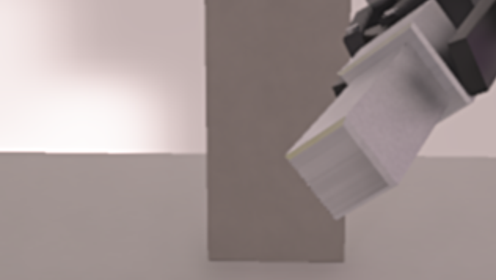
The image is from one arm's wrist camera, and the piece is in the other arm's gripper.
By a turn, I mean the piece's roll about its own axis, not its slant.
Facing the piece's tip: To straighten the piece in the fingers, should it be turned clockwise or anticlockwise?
clockwise
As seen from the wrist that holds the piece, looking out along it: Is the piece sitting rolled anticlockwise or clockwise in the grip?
clockwise
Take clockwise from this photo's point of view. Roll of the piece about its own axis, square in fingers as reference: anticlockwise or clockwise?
anticlockwise
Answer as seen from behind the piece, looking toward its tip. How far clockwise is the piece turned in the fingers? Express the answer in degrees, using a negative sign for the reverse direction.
13
